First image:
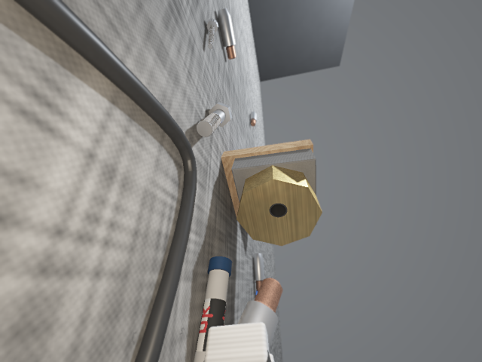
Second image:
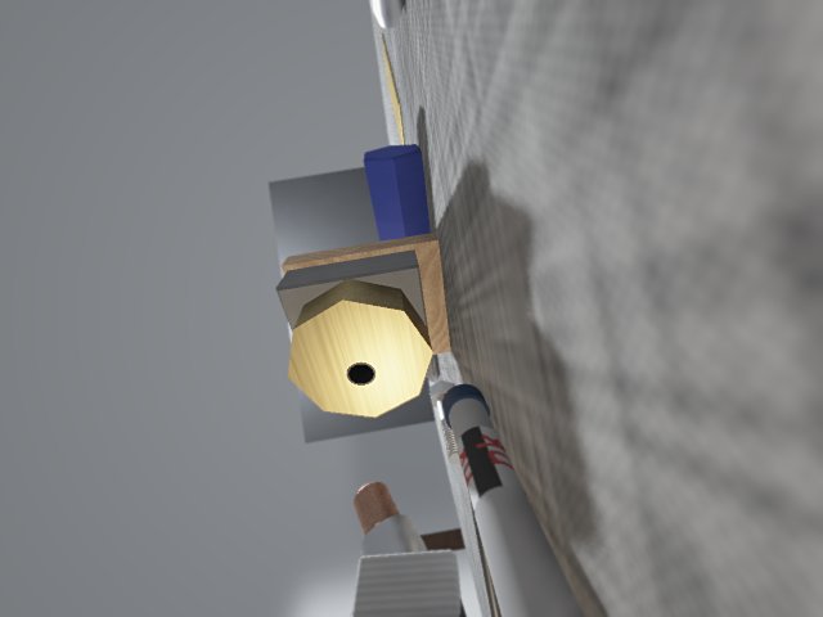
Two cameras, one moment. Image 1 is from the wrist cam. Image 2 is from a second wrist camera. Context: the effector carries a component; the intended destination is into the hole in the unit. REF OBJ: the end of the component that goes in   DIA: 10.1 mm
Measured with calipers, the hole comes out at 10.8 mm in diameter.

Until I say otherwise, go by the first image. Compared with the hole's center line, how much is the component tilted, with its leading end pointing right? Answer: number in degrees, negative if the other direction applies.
21.8
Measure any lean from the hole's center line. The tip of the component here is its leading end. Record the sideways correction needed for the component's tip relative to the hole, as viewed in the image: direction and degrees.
Left, 21.8°
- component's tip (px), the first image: [273, 283]
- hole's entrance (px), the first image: [278, 210]
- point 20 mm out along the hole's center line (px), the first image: [279, 230]
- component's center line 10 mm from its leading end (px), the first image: [265, 303]
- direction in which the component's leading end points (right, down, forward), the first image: [0.45, -0.50, 0.74]
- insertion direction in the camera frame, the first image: [0.09, -0.50, 0.86]
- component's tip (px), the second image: [368, 491]
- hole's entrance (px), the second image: [361, 374]
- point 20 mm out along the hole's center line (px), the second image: [358, 407]
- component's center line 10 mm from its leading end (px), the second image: [381, 522]
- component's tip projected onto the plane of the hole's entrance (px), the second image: [372, 371]
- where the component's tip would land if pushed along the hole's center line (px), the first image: [271, 211]
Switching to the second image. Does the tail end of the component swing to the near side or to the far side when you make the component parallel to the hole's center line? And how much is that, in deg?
5.5 degrees to the far side
